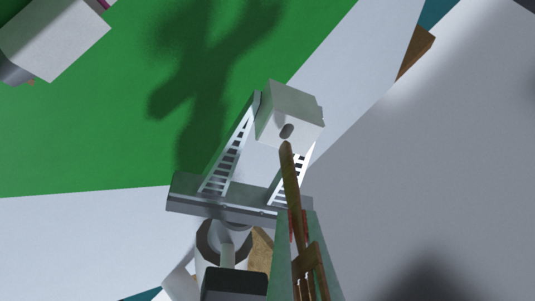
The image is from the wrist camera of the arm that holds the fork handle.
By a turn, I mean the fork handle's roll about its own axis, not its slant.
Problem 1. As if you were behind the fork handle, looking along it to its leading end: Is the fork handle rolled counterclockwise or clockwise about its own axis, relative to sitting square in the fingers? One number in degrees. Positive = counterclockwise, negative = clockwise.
-32
